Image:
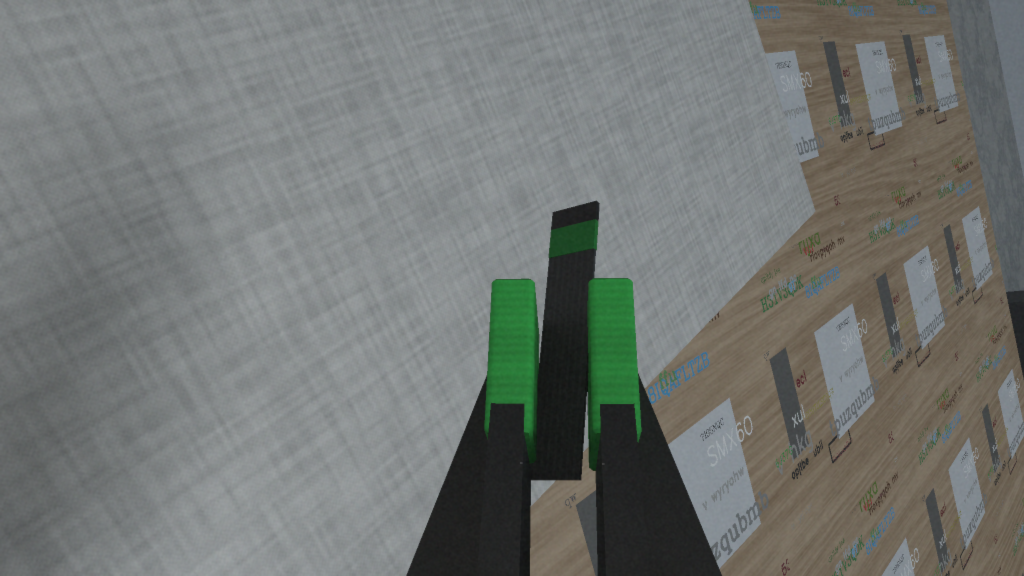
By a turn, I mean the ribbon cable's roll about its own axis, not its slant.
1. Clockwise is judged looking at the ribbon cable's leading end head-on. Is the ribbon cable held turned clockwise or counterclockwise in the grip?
Clockwise

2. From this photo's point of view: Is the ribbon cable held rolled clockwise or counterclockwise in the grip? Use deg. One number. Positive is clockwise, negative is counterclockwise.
-32

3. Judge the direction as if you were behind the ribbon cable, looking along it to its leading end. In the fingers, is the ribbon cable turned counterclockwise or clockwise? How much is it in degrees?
32 degrees counterclockwise

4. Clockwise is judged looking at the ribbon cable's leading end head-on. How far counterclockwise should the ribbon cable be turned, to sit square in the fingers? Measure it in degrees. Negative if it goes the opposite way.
+32
